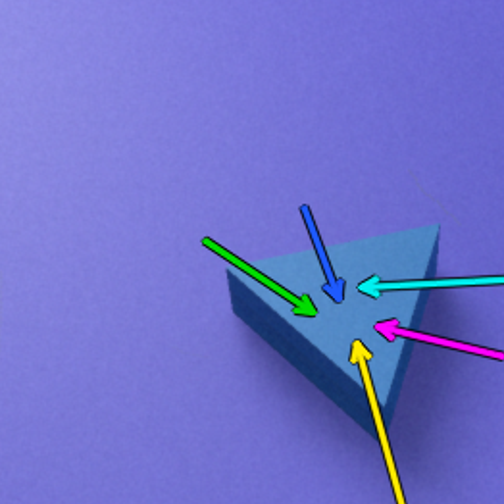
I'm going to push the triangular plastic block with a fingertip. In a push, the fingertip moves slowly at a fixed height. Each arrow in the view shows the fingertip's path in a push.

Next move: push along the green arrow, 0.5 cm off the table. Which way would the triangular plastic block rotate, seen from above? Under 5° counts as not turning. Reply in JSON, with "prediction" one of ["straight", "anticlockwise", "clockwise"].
{"prediction": "anticlockwise"}
